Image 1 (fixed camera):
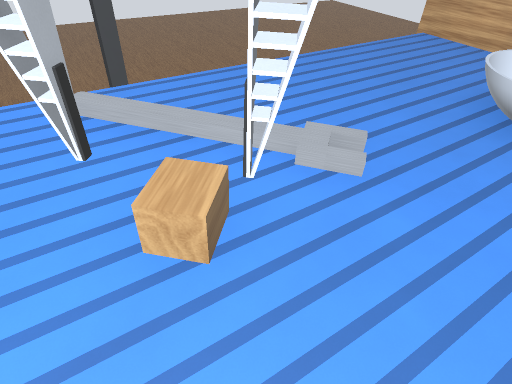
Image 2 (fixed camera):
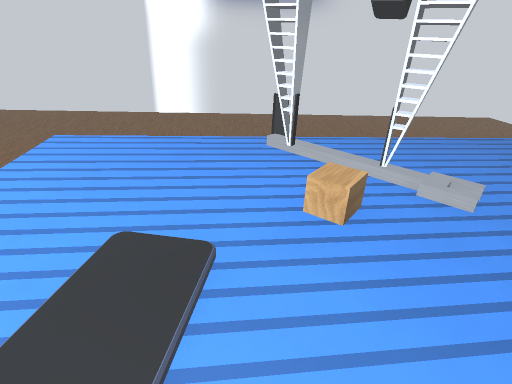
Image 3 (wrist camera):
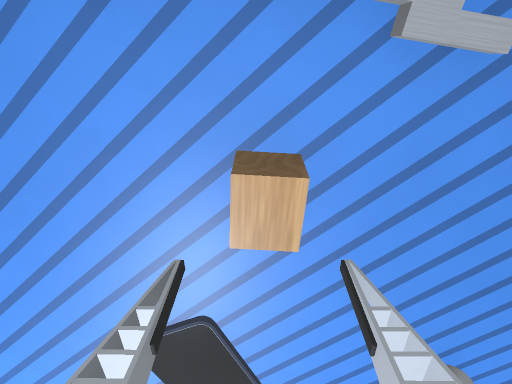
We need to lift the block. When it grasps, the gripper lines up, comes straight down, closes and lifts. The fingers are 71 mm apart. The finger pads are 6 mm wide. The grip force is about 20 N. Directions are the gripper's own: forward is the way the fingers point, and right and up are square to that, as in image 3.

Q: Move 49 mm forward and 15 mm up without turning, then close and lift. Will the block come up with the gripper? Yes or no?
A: Yes

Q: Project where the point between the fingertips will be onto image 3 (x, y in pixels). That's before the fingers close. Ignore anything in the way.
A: (262, 187)
